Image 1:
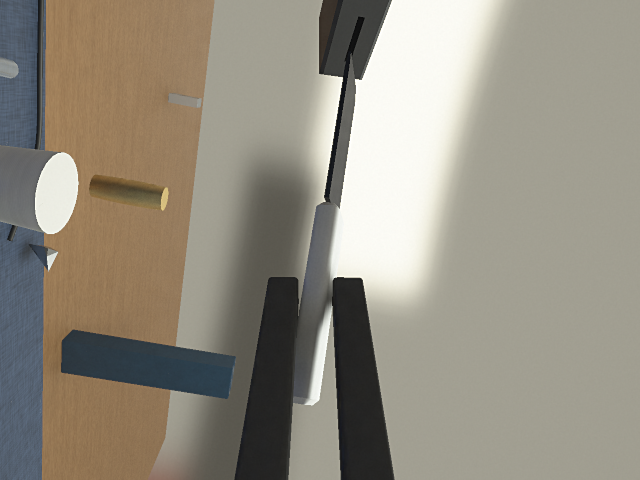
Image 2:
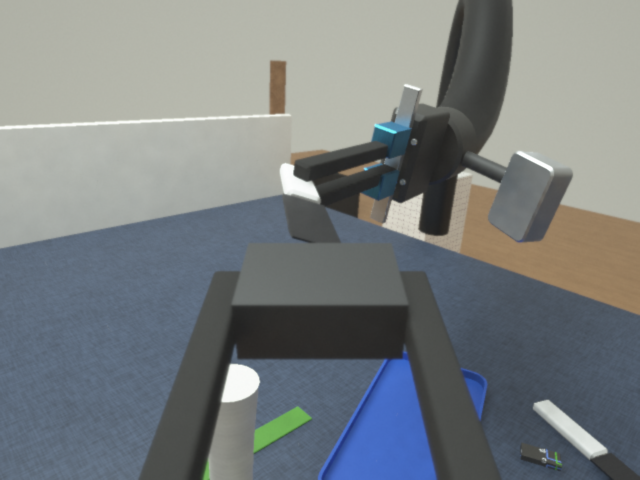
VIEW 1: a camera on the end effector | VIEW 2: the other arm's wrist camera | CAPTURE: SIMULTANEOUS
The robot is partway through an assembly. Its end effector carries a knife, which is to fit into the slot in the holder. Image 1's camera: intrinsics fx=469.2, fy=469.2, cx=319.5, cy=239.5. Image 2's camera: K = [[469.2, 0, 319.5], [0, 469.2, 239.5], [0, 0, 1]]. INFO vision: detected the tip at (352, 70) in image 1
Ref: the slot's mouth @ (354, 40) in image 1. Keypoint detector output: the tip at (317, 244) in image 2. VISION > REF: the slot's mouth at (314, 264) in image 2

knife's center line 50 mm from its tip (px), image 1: (336, 177)
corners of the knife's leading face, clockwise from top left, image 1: (348, 51), (351, 51), (356, 87), (353, 87)
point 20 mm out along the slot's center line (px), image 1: (355, 75)
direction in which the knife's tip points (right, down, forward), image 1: [0.15, -0.94, 0.32]
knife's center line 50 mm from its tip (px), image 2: (305, 208)
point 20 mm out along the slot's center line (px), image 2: (314, 239)
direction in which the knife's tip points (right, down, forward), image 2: [0.13, 0.36, -0.92]
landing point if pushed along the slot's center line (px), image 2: (317, 267)
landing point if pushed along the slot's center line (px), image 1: (351, 37)

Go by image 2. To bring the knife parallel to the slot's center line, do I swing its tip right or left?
left

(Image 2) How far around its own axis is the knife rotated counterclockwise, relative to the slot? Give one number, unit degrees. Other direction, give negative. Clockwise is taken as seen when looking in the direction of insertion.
20

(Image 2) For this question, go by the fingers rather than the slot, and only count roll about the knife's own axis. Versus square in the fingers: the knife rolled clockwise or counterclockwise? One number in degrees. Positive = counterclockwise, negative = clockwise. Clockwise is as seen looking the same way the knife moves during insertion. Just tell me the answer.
10

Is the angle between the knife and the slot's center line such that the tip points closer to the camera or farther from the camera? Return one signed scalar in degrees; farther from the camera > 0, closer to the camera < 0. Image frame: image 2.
-7

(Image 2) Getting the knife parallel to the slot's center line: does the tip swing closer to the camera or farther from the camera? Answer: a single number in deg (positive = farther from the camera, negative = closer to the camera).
7
